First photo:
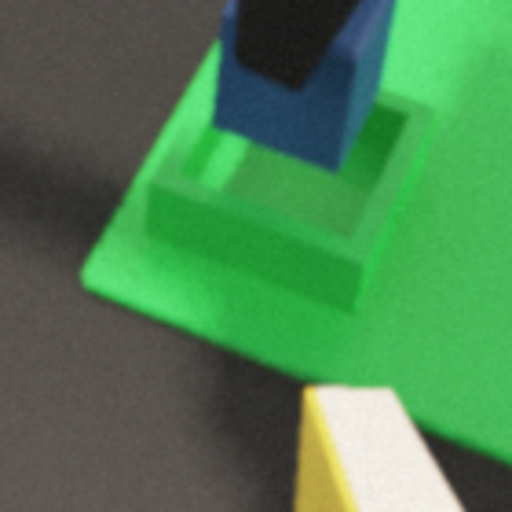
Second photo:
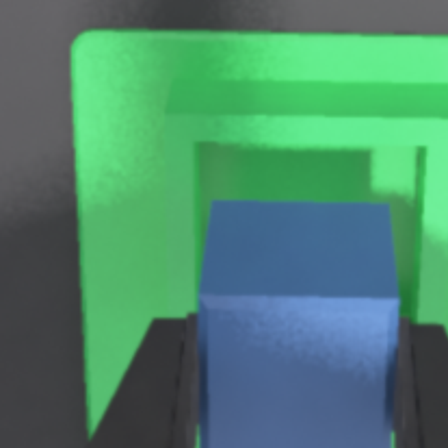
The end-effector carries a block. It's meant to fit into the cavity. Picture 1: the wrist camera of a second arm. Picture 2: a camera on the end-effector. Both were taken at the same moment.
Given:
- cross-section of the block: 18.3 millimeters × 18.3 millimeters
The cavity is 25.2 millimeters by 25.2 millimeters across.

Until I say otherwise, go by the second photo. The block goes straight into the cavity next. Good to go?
Yes. It's lined up and straight, so slide it straight in.
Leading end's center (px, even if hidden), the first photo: (296, 109)
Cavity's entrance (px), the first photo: (295, 143)
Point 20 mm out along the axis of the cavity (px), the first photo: (311, 44)
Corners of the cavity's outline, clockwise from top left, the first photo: (245, 55), (410, 114), (350, 240), (177, 173)
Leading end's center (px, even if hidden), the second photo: (298, 277)
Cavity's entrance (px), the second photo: (307, 249)
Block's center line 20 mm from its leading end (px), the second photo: (296, 371)
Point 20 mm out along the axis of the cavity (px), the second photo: (307, 336)
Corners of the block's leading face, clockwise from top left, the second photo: (221, 204), (379, 207), (373, 346), (221, 343)
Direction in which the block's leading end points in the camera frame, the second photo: [0.03, -0.43, 0.90]
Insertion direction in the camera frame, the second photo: [0.03, -0.43, 0.90]
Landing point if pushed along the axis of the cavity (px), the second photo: (299, 245)
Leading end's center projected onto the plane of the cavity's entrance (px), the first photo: (290, 147)
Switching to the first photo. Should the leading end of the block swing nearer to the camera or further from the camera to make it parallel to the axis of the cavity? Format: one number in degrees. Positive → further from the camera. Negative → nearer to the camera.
0
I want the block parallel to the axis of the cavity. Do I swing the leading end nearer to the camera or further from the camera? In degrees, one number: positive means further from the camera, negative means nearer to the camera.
0
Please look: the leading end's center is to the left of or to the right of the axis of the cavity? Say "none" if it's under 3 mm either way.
none
